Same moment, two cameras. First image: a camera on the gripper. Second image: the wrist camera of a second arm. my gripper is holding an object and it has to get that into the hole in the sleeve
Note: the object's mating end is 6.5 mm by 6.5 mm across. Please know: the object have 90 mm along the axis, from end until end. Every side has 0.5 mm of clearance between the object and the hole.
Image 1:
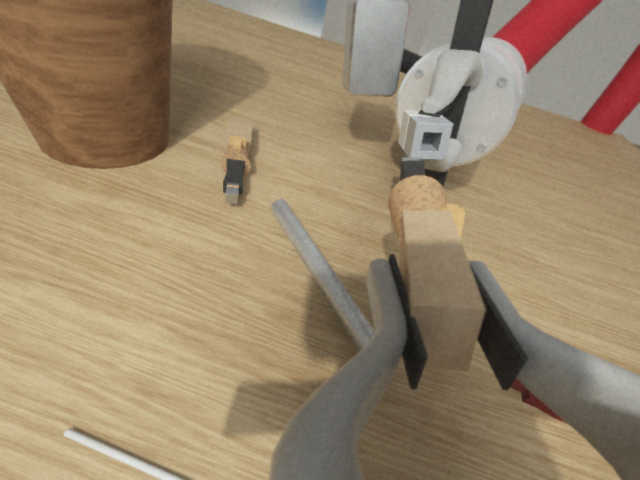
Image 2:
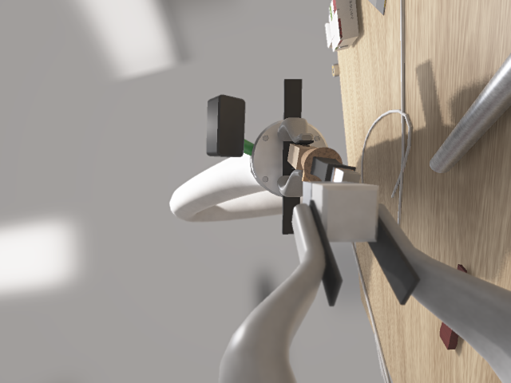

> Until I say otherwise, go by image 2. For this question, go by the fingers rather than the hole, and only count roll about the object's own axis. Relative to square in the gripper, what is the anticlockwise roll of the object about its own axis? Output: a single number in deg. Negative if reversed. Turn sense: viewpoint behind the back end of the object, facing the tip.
+6.5
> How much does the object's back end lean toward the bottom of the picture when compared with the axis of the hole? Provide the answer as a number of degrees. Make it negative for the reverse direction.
-9.5
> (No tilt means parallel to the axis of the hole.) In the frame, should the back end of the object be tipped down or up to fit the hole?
down
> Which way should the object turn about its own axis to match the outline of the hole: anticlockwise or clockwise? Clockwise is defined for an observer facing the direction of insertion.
clockwise
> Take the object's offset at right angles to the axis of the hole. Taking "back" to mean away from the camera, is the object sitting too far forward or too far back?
too far back
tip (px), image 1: [409, 164]
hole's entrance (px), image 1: [431, 142]
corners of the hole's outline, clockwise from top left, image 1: [424, 132], [442, 133], [438, 151], [420, 150]
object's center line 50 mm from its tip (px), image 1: [421, 227]
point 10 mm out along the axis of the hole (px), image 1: [438, 150]
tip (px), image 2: [350, 182]
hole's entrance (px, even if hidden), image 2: [323, 202]
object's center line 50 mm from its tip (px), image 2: [314, 161]
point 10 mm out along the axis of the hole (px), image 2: [315, 199]
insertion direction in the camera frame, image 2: [0.04, 0.08, -1.00]
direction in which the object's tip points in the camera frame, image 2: [0.03, 0.25, -0.97]
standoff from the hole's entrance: 0.7 mm
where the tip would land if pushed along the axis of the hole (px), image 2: [351, 182]
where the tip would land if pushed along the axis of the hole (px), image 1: [409, 164]
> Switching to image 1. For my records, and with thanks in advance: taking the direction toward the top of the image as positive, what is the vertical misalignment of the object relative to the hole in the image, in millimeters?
-9.0 mm
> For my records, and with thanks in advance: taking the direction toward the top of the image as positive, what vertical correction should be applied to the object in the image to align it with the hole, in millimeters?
+9.0 mm
